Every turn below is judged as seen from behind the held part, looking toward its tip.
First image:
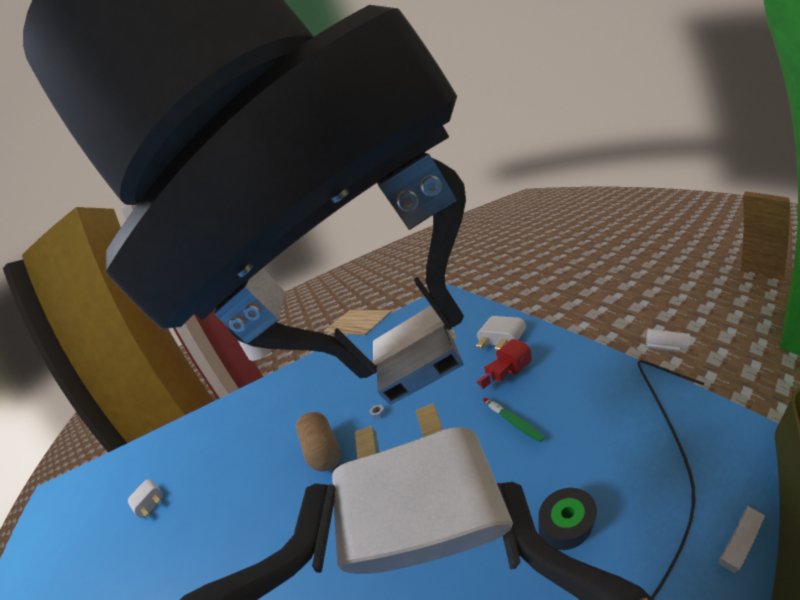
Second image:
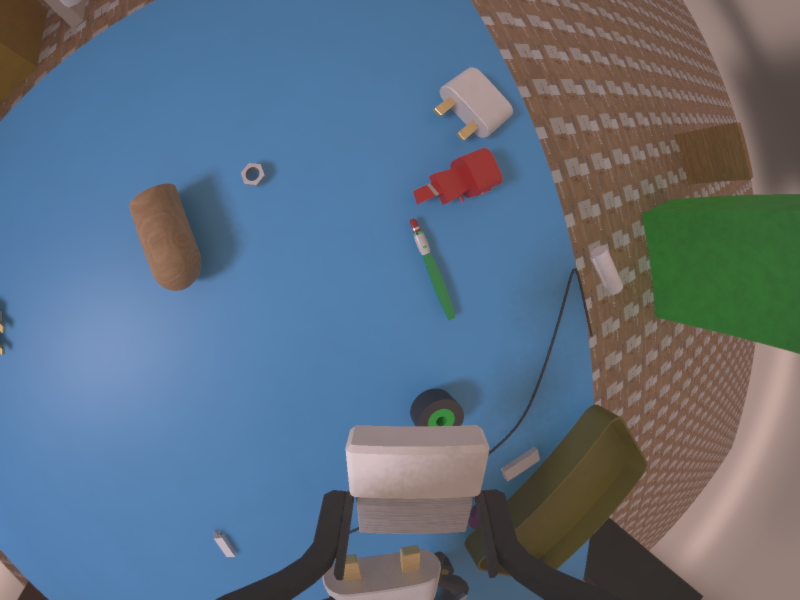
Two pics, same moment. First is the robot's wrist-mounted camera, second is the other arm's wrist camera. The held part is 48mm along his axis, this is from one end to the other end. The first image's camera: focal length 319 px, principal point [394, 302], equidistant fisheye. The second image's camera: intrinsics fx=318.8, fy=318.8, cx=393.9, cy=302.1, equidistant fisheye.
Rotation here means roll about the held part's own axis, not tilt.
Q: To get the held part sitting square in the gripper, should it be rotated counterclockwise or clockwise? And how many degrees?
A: Clockwise, 21°
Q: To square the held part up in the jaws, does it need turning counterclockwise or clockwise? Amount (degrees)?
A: Clockwise, 21°
